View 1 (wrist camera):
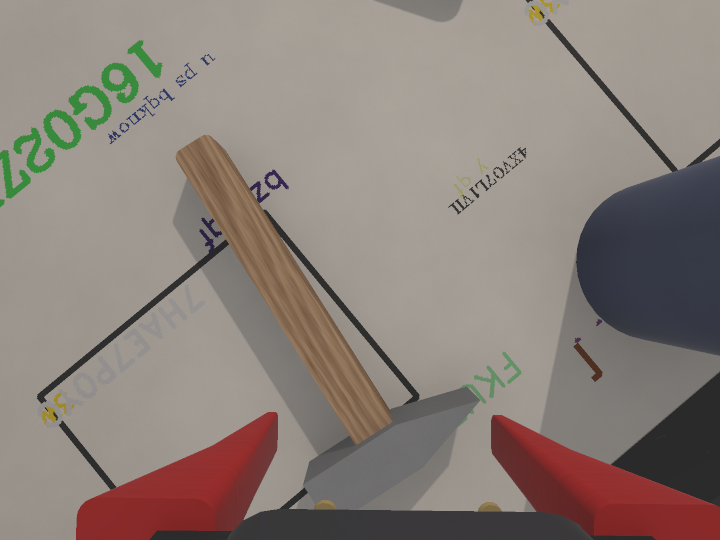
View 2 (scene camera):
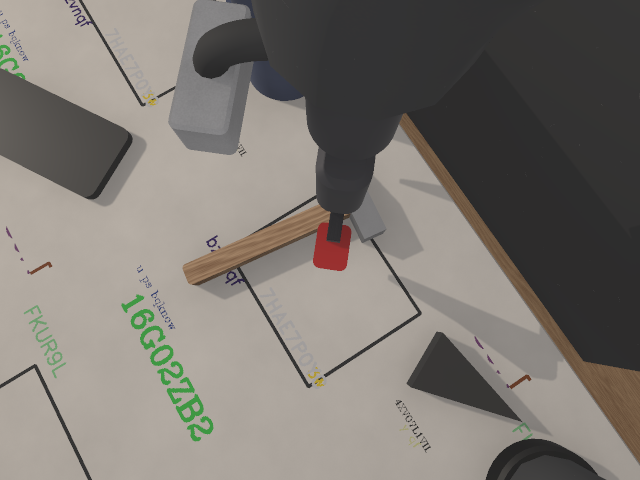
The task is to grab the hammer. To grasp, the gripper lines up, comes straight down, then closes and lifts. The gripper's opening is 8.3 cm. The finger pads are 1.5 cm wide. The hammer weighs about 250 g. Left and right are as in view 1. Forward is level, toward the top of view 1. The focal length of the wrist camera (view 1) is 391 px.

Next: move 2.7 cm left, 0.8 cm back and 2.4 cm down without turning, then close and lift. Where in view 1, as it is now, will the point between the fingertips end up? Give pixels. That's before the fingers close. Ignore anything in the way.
(320, 428)

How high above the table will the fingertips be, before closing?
0.9 cm

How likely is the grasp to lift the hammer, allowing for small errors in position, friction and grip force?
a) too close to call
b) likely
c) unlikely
c
